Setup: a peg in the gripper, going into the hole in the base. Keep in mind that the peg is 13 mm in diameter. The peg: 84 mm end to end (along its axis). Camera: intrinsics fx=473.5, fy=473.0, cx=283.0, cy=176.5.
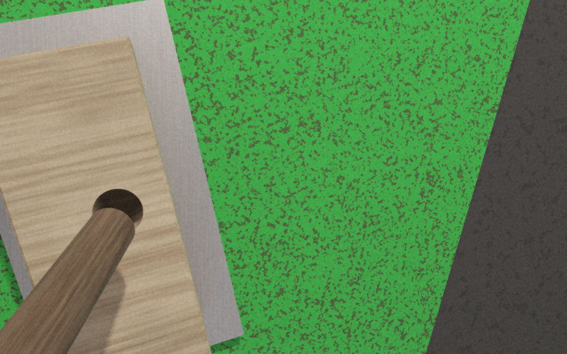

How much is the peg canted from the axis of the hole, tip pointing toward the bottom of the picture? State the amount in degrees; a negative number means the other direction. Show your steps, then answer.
Tip at (113, 226)
30 mm back along its center line: (70, 289)
If it were straight, that would be at (103, 261)
The difference has a component of 27.7 px toward the bottom of the picture
At about 4.17 px/mm, that's 27.7 / 4.17 = 6.6 mm
Its back end leans asin(6.6 / 30) = 13° that way, so its tip points toward the top of the picture
=> -13
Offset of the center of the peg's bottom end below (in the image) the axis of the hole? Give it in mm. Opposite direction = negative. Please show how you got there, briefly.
Tip at (113, 226), hole at (118, 212)
Gap along the axis ≈ 18.5 mm
Pushed straight in, it lands at (117, 210)
Its miss has a component of 1.5 px toward the top of the picture
Scale that way ≈ 3.0 px/mm
Offset = 1.5 / 3.0 = 0.5 mm
=> -0.5
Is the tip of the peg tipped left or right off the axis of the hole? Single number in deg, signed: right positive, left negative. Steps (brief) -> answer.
Tip at (113, 226)
30 mm back along its center line: (70, 289)
If it were straight, that would be at (103, 261)
The difference has a component of 36.6 px left
At about 4.73 px/mm, that's 36.6 / 4.73 = 7.7 mm
Its back end leans asin(7.7 / 30) = 15° that way, so its tip points right
=> +15
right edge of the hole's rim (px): (143, 210)
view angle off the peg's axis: 34 degrees
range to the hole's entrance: 16.3 cm
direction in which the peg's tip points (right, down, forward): [0.00, -0.39, 0.92]
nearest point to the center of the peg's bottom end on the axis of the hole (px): (113, 227)
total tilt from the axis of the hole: 20 degrees
